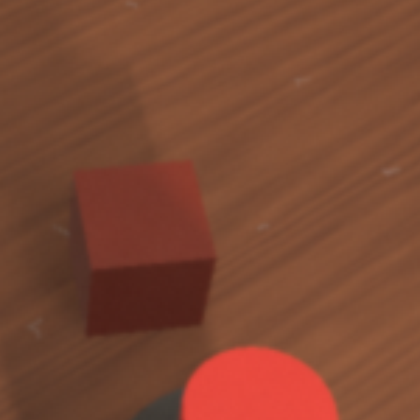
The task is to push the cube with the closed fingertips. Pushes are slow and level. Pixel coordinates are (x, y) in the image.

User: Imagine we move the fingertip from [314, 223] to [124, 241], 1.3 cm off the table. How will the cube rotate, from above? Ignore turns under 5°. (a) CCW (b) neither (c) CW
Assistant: a
